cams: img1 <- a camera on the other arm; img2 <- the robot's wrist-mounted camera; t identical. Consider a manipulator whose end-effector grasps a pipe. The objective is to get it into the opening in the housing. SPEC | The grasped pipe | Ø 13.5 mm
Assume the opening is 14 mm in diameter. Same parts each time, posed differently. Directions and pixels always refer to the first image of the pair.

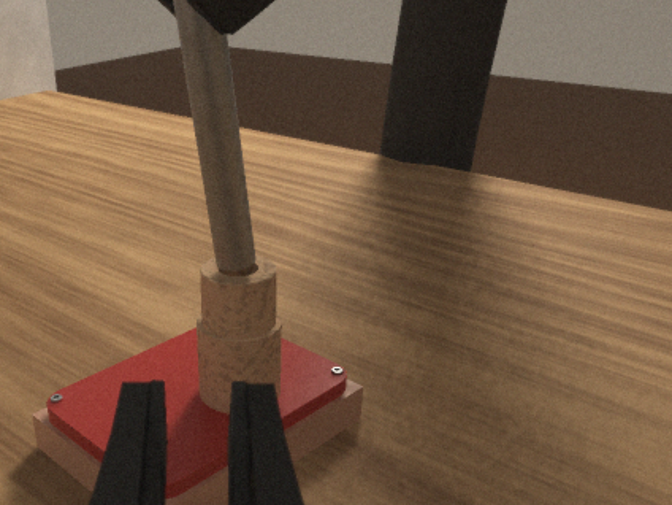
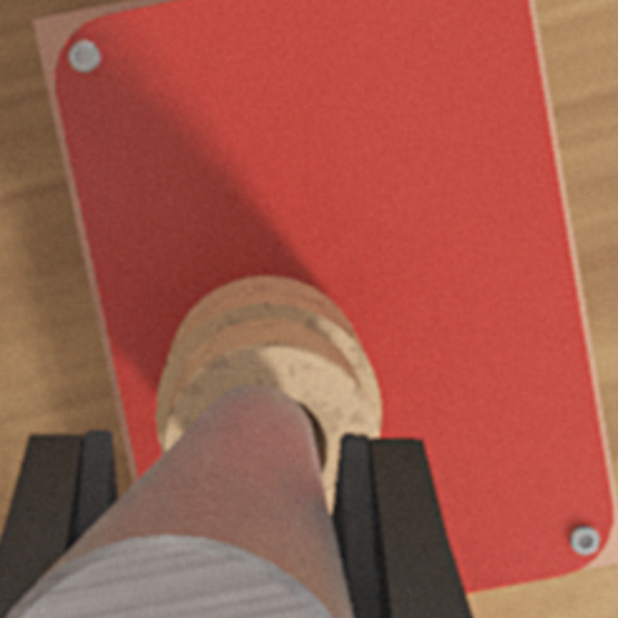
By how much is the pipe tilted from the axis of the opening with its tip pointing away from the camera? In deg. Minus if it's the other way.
6
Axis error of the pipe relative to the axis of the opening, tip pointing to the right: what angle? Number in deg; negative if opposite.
7
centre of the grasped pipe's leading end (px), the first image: (235, 260)
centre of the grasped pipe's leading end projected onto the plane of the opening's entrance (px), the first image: (236, 271)
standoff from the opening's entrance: 4.0 mm

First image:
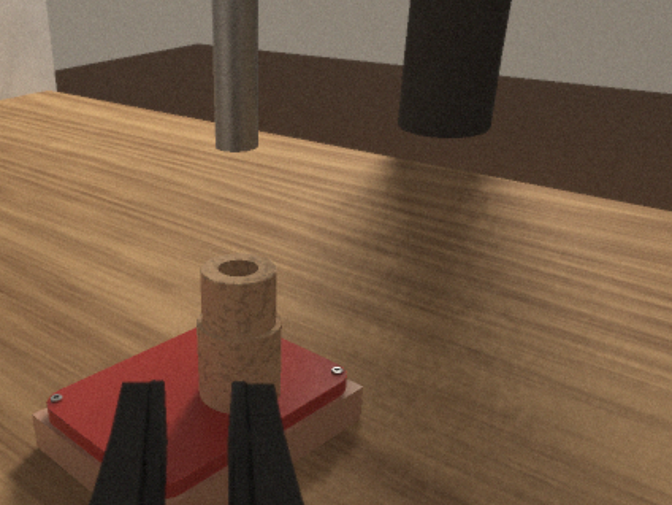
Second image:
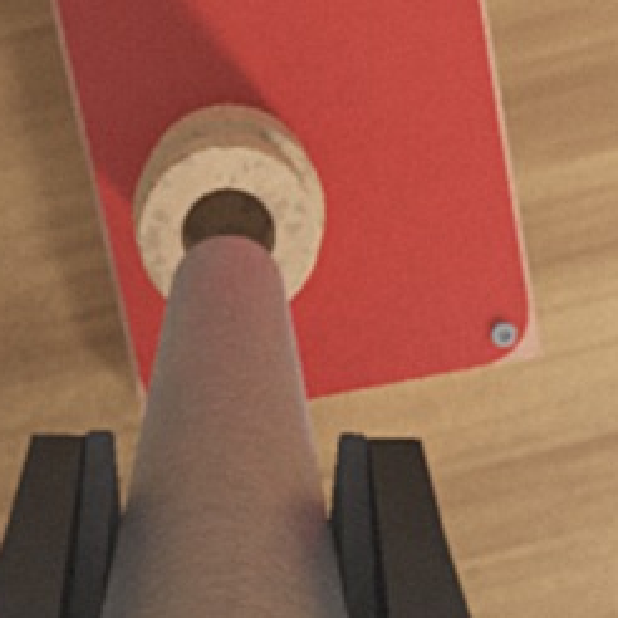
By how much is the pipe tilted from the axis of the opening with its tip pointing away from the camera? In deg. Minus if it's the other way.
0
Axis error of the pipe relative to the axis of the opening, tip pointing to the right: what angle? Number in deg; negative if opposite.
0
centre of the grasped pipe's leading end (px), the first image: (236, 146)
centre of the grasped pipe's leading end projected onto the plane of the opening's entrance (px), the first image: (238, 268)
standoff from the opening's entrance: 42.0 mm

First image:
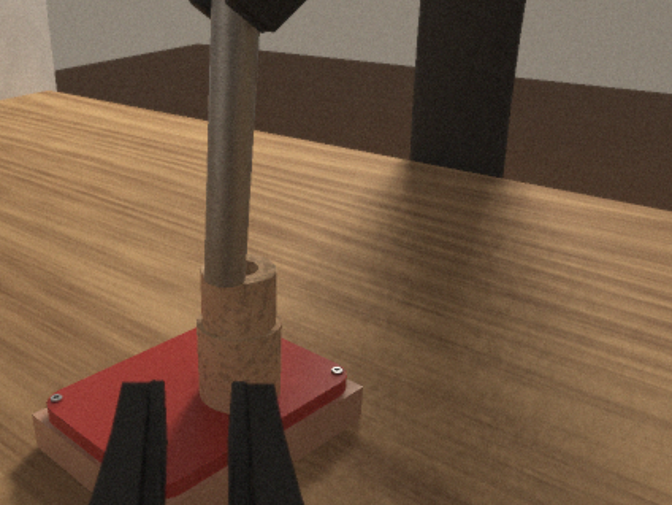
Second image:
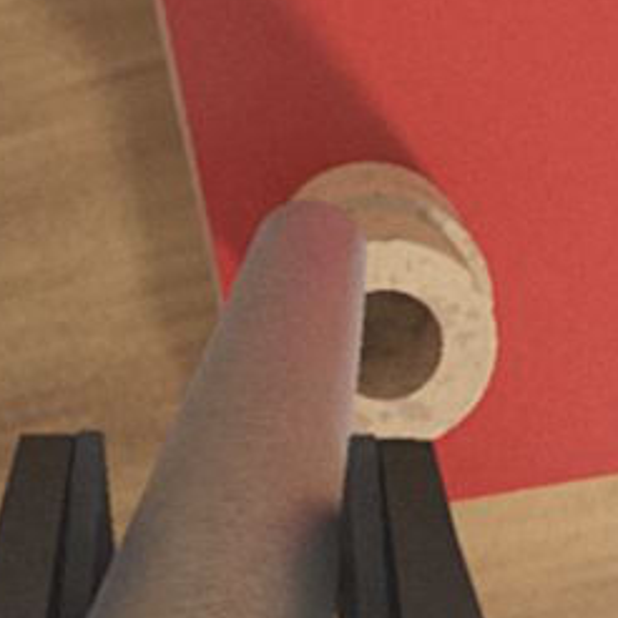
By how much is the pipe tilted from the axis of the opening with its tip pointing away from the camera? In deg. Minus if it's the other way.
2
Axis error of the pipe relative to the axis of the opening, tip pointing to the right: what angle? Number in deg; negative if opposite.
-3
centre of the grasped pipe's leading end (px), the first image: (224, 278)
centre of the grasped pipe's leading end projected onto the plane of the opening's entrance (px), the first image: (224, 285)
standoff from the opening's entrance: 2.7 mm
